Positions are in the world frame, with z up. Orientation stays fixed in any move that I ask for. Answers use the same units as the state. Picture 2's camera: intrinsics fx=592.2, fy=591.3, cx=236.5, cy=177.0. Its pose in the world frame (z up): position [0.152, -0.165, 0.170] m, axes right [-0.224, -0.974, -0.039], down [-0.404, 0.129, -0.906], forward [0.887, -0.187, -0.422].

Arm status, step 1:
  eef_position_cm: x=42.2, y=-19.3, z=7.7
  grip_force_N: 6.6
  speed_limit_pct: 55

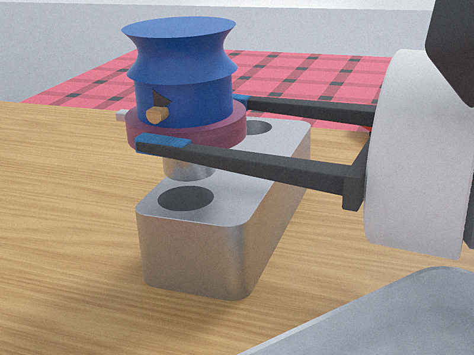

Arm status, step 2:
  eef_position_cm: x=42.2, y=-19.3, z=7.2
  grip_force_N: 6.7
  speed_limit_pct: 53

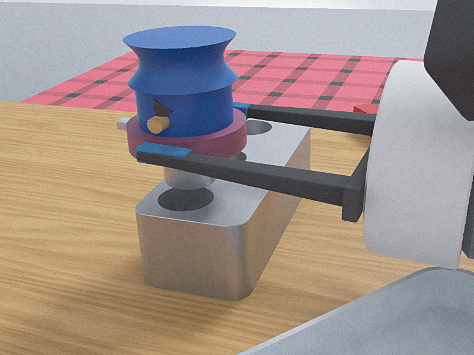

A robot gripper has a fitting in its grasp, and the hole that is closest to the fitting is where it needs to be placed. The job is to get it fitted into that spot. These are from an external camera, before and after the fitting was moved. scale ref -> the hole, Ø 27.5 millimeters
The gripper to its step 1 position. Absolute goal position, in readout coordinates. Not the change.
x=42.2, y=-19.3, z=7.7
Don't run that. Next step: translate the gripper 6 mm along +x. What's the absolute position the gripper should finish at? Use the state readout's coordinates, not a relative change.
x=42.8, y=-19.3, z=7.2
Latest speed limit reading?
53%
